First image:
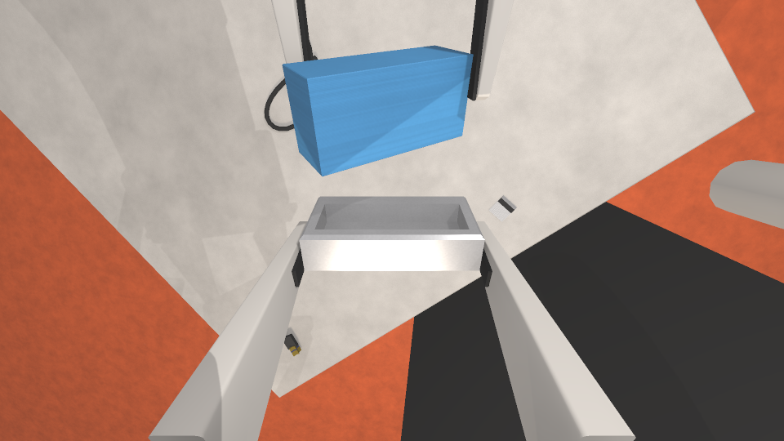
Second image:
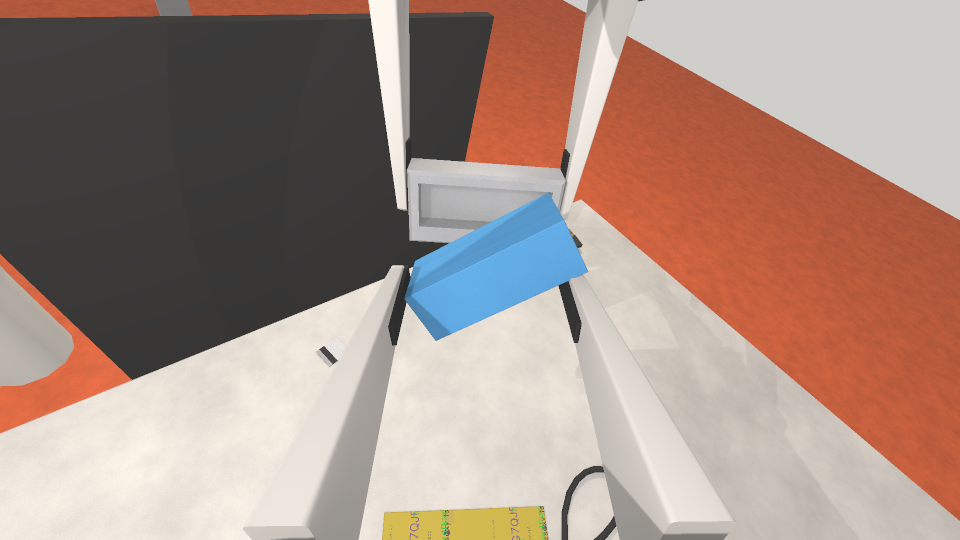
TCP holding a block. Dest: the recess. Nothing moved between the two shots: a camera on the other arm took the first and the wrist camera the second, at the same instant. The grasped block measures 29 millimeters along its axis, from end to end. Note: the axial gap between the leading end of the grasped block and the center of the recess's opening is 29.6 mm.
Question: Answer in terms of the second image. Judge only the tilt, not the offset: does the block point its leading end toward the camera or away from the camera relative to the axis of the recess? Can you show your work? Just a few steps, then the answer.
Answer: Leading end at (491, 249)
20 mm back along its center line: (493, 272)
If it were straight, that would be at (492, 279)
The difference has a component of 5.9 px toward the camera
At about 2.25 px/mm, that's 5.9 / 2.25 = 2.6 mm
Its back end leans asin(2.6 / 20) = 7° that way, so its leading end points away from the camera
=> away

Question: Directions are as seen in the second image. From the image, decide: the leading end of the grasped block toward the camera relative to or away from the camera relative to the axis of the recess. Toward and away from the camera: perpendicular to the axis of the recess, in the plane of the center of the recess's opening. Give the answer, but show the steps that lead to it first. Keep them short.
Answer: The second image: leading end at (491, 249), recess at (484, 209)
The first image: leading end at (384, 144), recess at (392, 215)
Let g be the gap along the axis, d the offset away from the second image's camera, and s the offset to the right in the second image
s ≈ 2.5 mm
In the second image it looks 15.6 mm out along the axis: 0.45 g + 0.89 d - 0.01 s = 15.6
In the first image it looks 26.9 mm out along the axis: 0.87 g + 0.48 d - 0.06 s = 26.9
Solving: g = 29.7 mm, d = 2.5 mm
=> away

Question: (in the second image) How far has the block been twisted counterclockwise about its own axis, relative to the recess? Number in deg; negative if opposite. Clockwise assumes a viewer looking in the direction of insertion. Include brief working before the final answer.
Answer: Across its leading end, its midline runs from (428, 280) to (559, 215)
Matched to the recess, that would run from (417, 244) to (564, 253)
So it's rolled about 33° counterclockwise
=> 33

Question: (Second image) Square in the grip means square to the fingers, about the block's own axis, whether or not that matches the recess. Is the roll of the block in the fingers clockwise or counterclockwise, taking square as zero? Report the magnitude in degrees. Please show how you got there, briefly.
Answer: Across its leading end, its midline runs from (428, 280) to (559, 215)
Square in the fingers, that would run from (417, 250) to (565, 247)
So it's rolled about 27° counterclockwise
=> 27 degrees counterclockwise
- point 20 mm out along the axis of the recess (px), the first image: (392, 170)
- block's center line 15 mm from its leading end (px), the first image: (383, 103)
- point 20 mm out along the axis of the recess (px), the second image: (484, 231)
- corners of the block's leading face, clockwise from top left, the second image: (415, 260), (548, 192), (569, 237), (441, 298)
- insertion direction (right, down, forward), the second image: [0.00, -0.58, 0.81]
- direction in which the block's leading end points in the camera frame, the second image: [-0.01, -0.47, 0.88]
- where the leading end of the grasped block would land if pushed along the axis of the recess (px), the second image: (489, 214)
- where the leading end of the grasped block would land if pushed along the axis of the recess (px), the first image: (385, 213)
